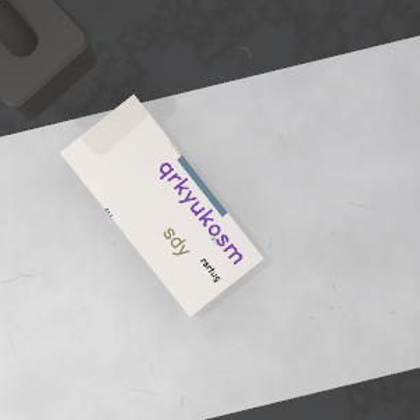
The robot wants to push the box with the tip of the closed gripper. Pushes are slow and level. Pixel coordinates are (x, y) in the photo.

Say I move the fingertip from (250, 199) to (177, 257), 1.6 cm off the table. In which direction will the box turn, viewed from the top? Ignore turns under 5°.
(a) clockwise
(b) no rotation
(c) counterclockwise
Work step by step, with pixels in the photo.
In the photo, it goes mostly left.
The center of mass is at (163, 208).
The push's line passes below the center of mass.
Pushing left, below the center of mass, turns it clockwise.
Answer: a
